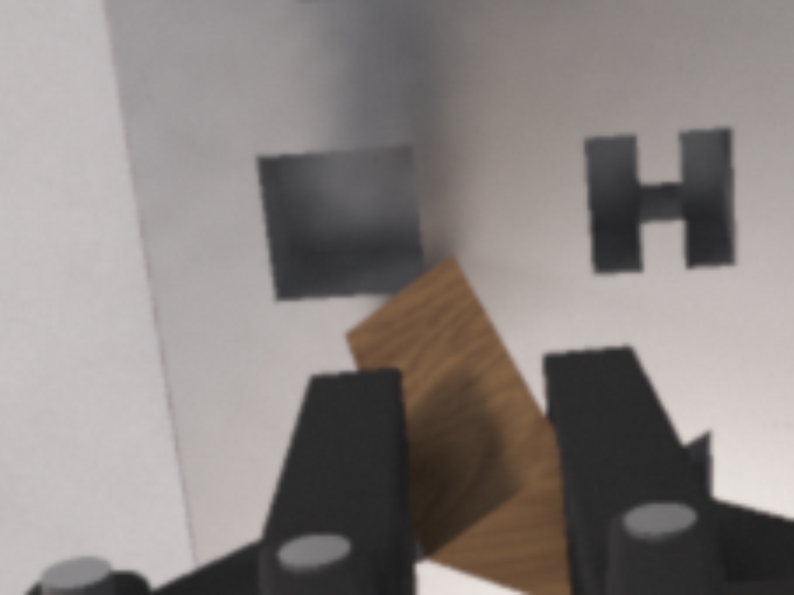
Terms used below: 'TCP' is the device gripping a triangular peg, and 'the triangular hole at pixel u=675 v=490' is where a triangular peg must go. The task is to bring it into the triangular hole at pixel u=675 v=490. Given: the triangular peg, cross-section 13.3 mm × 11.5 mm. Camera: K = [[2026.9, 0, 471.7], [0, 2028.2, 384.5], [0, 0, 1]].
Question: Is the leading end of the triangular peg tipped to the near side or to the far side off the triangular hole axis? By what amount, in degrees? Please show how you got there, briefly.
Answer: Leading end at [420, 323]
50 mm back along its center line: [520, 533]
If it were straight, that would be at [385, 575]
The difference has a component of 33.4 px to the near side
At about 11.46 px/mm, that's 33.4 / 11.46 = 2.9 mm
Its tail end leans asin(2.9 / 50) = 3° that way, so its leading end points to the far side
So: far side, 3 degrees
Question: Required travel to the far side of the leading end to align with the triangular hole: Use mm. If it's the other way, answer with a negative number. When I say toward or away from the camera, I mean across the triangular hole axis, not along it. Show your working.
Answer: Leading end at [420, 323], triangular hole at [675, 490]
Gap along the axis ≈ 2.6 mm
Pushed straight in, it lands at [422, 313]
Its miss has a component of 179.7 px to the near side
Scale that way ≈ 8.89 px/mm
Offset = 179.7 / 8.89 = 20.2 mm
So: 20.2
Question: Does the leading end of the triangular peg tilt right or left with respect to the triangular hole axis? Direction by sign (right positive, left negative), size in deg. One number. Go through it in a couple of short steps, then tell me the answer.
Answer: Leading end at [420, 323]
50 mm back along its center line: [520, 533]
If it were straight, that would be at [385, 575]
The difference has a component of 135.4 px right
At about 13.06 px/mm, that's 135.4 / 13.06 = 10.4 mm
Its tail end leans asin(10.4 / 50) = 12° that way, so its leading end points left
So: -12
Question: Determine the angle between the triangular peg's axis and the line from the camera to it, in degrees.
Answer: 21 degrees
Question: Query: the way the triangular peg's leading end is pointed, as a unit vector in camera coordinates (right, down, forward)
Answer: [-0.18, -0.35, 0.92]
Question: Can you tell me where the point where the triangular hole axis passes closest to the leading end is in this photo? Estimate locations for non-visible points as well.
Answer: [677, 502]
